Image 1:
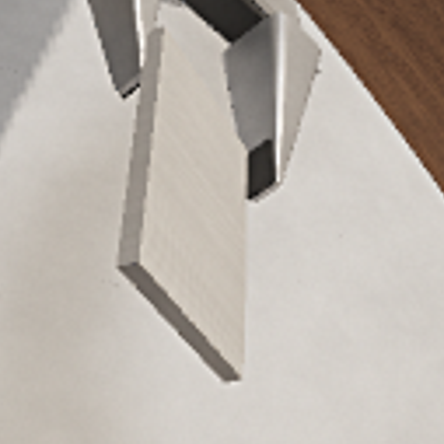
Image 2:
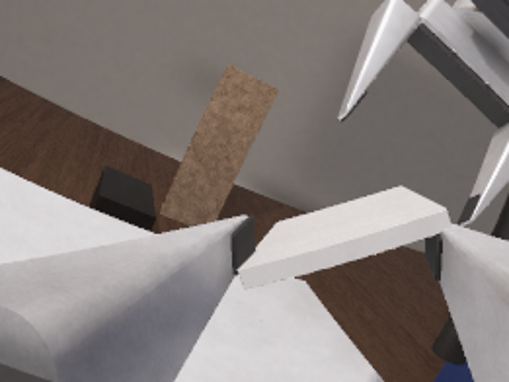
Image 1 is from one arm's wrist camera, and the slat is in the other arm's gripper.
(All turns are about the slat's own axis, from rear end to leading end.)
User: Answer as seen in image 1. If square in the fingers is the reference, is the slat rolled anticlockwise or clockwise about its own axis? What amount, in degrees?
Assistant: clockwise, 17.3°

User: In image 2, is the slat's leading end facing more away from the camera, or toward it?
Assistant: away

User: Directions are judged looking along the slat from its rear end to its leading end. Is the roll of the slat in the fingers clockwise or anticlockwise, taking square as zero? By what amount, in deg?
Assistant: anticlockwise, 17.3°
